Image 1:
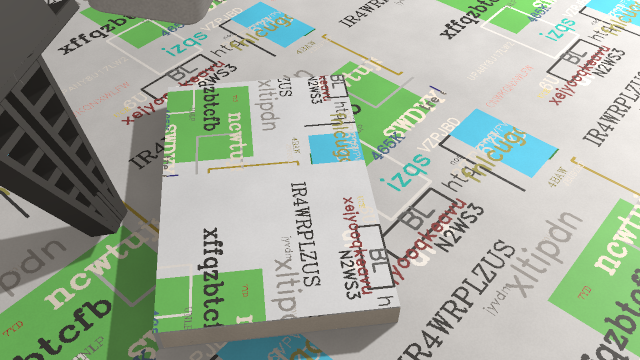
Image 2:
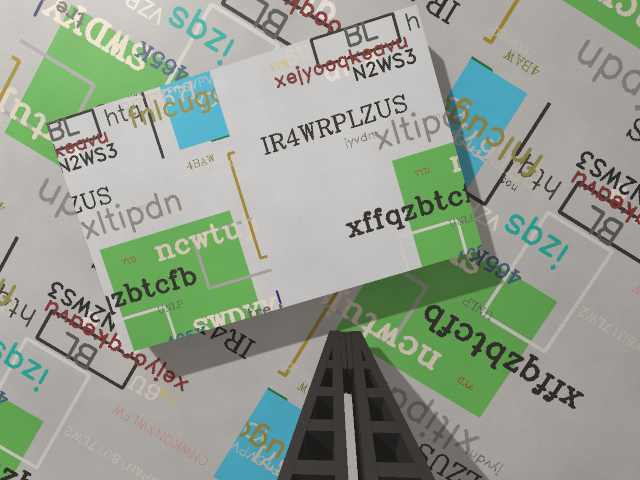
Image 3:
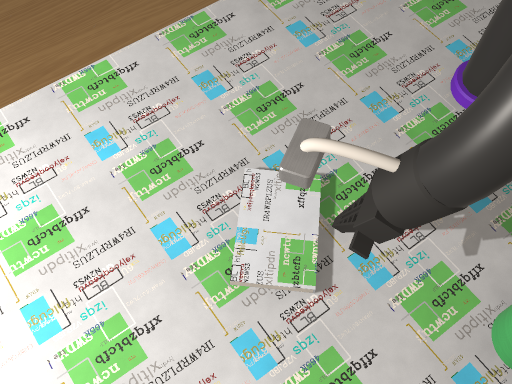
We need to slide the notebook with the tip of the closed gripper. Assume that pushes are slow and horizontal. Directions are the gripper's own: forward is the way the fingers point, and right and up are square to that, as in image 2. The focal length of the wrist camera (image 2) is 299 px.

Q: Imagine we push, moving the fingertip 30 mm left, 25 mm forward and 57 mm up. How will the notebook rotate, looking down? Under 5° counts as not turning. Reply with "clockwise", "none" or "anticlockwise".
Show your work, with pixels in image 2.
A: The push goes from (344, 343) to (277, 198).
In image 2, it goes mostly up.
The center of mass is at (267, 188).
The push's line passes through the center of mass.
Pushing up, through the center of mass, slides it with almost no turn.
Answer: none
